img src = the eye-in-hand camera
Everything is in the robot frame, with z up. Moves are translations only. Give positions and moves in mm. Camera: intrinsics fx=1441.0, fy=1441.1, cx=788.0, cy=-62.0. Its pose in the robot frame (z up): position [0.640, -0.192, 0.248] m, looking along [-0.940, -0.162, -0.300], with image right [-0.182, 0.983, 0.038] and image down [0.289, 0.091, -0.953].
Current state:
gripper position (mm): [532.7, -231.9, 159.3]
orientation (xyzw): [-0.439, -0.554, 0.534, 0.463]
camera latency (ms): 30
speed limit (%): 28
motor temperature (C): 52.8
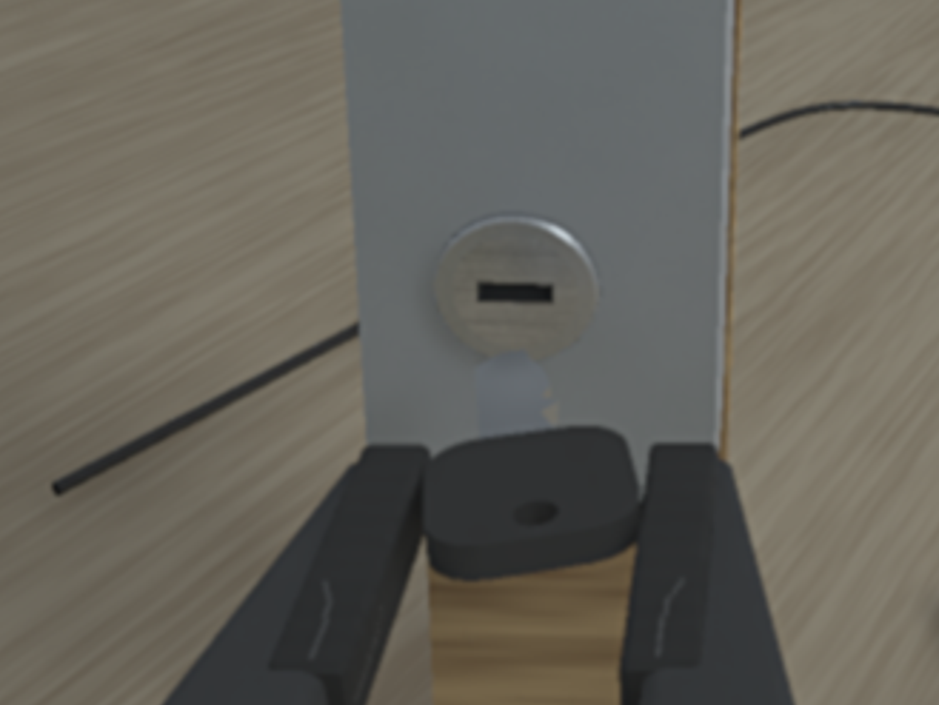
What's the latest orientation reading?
[-0.439, -0.554, 0.534, 0.463]

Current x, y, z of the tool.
[532.7, -231.9, 159.3]
